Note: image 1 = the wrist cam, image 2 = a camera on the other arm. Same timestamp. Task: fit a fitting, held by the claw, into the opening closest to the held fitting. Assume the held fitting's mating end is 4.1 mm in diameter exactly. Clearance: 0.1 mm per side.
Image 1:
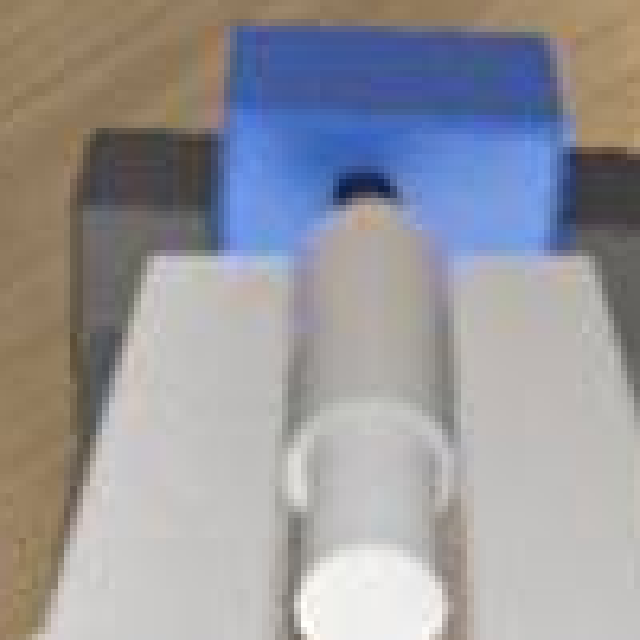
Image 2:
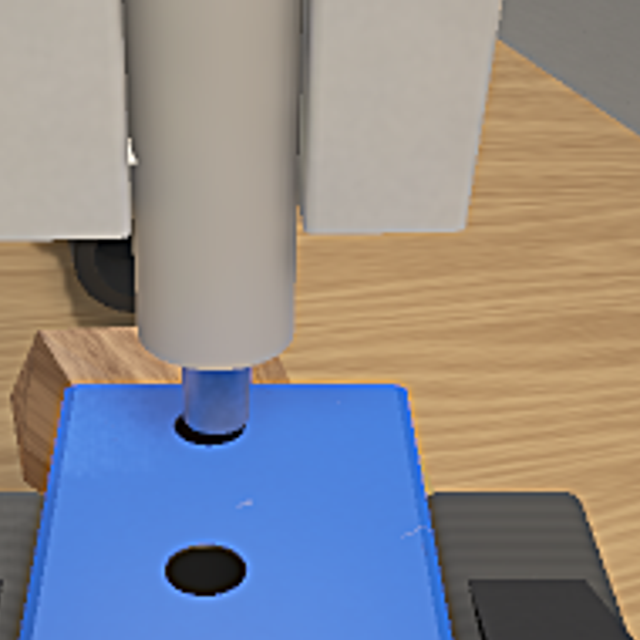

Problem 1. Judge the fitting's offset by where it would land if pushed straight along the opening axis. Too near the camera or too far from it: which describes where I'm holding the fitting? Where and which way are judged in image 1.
Too far from it.
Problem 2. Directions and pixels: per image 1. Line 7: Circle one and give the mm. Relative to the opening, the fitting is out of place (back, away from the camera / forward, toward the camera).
Back, away from the camera, 1.1 mm
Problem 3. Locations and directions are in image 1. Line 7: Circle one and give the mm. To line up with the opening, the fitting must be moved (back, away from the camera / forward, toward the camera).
Forward, toward the camera, 1.1 mm
